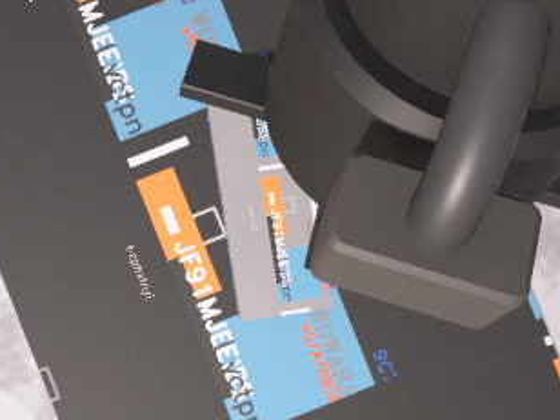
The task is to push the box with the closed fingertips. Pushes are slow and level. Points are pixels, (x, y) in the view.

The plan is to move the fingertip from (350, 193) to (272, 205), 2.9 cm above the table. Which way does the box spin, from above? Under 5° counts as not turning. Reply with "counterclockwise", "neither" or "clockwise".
neither
